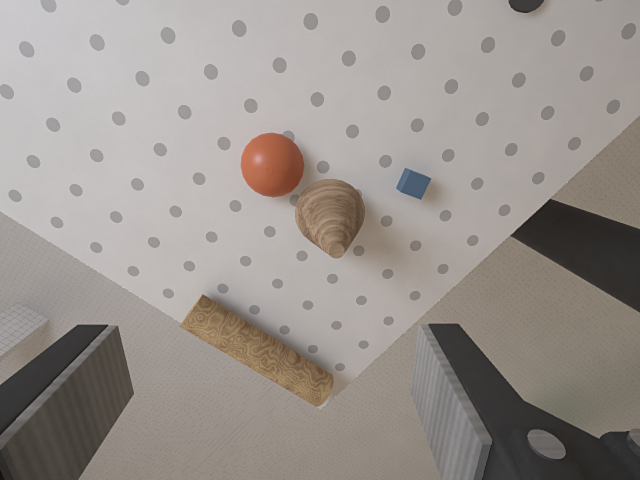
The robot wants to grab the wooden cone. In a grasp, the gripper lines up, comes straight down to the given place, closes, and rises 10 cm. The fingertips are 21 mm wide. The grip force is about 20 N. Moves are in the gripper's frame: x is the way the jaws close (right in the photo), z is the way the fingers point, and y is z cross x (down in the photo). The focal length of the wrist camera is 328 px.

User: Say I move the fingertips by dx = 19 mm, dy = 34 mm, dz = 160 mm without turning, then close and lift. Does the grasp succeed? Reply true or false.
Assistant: true
